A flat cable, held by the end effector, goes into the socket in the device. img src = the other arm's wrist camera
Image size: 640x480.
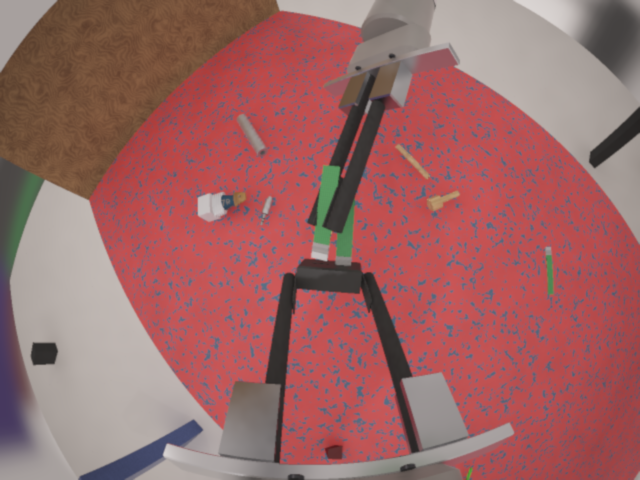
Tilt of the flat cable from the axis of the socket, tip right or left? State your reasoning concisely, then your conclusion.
Tip at [319, 258]
50 mm back along its center line: [329, 179]
If it were straight, that would be at [322, 179]
The difference has a component of 7.0 px right
At about 1.65 px/mm, that's 7.0 / 1.65 = 4.2 mm
Its rear end leans asin(4.2 / 50) = 5° that way, so its tip points left
So: left
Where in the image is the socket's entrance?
[320, 263]
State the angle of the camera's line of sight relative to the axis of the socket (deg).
76
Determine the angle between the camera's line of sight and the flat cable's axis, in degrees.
74
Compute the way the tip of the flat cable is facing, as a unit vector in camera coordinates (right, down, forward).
[-0.13, 0.97, 0.21]
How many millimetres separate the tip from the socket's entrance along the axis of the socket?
6.7 mm
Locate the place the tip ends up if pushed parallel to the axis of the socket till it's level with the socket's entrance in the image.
[318, 269]
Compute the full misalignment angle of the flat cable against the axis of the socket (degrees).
6
